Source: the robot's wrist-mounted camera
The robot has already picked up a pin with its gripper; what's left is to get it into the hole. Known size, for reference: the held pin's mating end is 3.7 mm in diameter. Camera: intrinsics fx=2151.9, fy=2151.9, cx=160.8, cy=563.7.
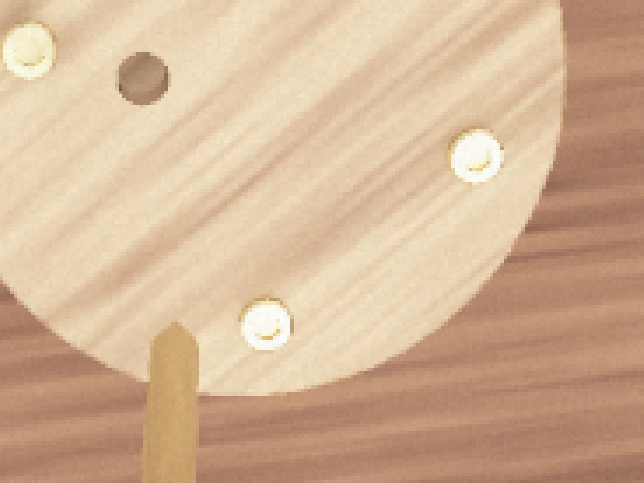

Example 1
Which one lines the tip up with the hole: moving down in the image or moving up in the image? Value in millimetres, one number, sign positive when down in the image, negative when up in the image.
-11
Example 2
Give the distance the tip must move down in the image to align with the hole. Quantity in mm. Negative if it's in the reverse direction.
-11
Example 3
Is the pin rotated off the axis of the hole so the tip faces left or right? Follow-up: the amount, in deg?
right, 6°
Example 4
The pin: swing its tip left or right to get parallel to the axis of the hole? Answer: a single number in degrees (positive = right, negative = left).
-6
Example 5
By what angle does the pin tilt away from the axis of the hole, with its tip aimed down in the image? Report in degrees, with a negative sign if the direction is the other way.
-2
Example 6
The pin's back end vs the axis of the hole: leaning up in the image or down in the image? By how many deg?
down, 2°
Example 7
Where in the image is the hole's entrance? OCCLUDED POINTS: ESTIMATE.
(143, 79)
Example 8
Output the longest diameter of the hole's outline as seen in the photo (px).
54 px
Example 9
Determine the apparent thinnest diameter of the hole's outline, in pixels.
53 px
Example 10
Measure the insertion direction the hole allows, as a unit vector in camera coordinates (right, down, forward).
[-0.07, -0.43, 0.90]
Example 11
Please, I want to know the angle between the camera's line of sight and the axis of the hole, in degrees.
14°
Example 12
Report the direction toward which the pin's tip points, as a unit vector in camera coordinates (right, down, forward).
[0.03, -0.47, 0.88]
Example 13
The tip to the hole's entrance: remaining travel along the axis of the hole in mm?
Can't tell exactly from nearly end-on: roughly 26 to 47 mm. A side view would settle it.
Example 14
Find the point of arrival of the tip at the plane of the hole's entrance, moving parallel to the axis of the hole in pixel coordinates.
(145, 193)
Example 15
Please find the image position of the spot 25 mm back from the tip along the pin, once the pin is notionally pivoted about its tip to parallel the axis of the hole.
(205, 447)
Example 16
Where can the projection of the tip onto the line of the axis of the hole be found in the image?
(174, 189)
